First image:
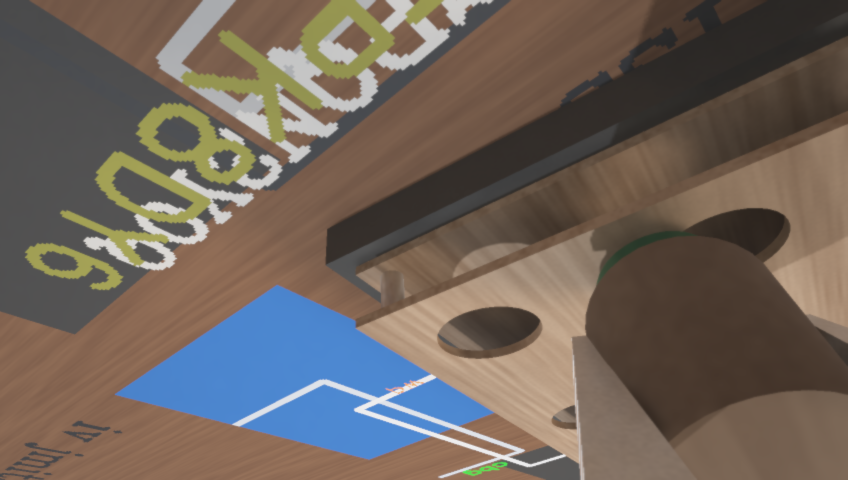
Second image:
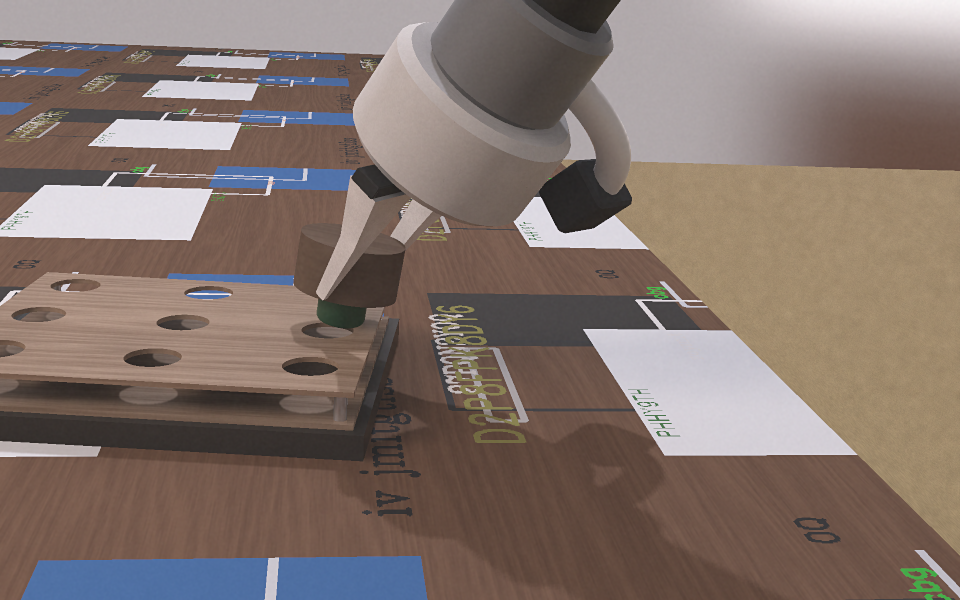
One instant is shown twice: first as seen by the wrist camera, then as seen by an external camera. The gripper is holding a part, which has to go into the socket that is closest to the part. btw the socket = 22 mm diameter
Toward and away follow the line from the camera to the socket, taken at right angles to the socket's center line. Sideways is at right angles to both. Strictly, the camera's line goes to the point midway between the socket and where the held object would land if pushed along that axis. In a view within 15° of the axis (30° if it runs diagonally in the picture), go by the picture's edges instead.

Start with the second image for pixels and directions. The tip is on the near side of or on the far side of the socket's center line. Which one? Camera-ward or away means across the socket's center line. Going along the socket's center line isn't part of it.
far side
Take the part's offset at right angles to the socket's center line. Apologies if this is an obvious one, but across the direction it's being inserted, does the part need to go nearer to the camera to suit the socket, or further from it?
nearer
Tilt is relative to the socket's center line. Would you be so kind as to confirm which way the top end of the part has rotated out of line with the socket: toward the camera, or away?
Toward
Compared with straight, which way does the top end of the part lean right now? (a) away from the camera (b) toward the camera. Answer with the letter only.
b
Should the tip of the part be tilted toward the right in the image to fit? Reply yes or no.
yes
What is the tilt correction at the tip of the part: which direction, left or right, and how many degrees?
Right, 8°
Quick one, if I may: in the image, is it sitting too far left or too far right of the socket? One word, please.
right
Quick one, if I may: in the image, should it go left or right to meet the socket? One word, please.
left
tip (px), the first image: (652, 274)
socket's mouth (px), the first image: (721, 249)
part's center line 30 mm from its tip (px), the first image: (741, 428)
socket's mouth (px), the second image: (327, 330)
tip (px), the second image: (340, 318)
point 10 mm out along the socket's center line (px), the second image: (328, 307)
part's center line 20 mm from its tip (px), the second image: (347, 275)
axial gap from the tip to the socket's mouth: 2.0 mm
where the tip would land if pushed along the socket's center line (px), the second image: (340, 322)
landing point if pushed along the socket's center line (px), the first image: (649, 265)
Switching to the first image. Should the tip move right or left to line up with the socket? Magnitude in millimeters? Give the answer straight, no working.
right, 11.8 mm
